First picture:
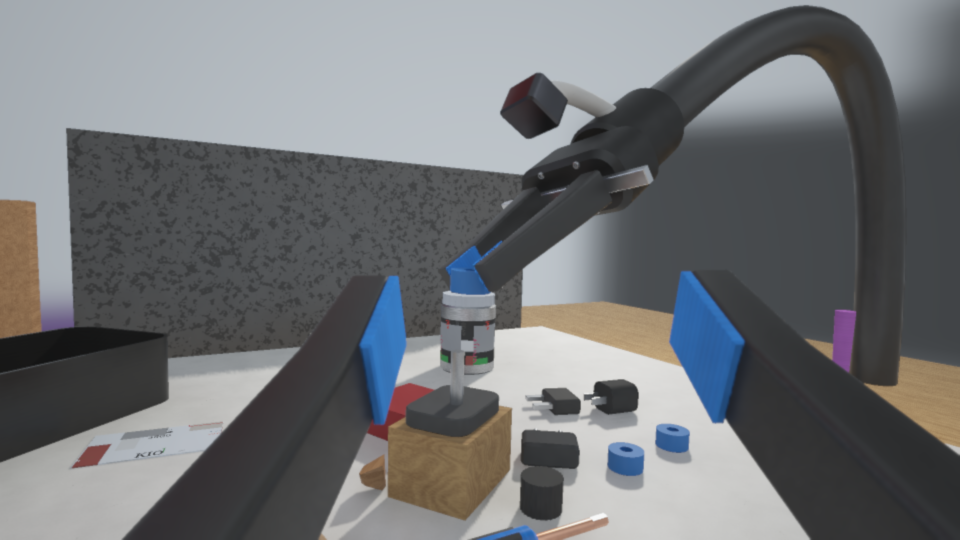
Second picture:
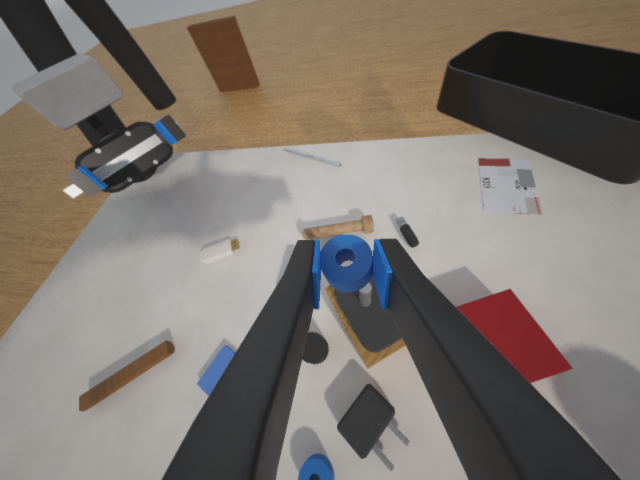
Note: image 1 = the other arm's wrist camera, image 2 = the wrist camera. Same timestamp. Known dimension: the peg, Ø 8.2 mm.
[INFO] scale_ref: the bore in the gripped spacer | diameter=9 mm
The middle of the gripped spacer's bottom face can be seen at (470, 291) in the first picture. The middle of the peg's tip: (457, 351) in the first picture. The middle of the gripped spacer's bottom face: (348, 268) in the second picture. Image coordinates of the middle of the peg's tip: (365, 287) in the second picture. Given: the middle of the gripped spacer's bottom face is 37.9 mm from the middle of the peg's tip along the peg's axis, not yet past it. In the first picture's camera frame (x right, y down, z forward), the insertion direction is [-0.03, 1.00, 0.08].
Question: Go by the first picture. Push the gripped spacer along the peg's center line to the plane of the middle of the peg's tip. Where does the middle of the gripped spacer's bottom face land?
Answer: (468, 353)
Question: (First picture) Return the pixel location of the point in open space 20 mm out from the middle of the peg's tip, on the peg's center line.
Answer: (458, 319)
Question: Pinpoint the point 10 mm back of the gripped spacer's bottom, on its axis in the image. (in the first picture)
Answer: (471, 275)
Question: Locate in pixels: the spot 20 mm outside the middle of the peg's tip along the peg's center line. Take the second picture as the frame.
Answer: (364, 276)
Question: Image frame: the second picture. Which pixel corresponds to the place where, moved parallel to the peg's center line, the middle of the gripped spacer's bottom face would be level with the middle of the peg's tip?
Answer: (352, 291)
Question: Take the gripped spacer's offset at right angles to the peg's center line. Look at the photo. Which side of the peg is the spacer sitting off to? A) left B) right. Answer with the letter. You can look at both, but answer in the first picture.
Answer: B
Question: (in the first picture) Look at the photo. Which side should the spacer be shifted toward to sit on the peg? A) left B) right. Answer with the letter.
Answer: A
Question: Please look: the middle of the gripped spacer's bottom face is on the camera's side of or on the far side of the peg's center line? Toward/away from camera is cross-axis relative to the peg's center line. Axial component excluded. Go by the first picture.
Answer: Camera's side
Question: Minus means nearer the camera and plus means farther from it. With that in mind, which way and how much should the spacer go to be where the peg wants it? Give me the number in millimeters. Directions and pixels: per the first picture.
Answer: +5.2 mm
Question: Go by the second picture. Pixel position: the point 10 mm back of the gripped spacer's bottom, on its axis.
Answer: (345, 260)
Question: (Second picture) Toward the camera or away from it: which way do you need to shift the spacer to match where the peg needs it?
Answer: Away
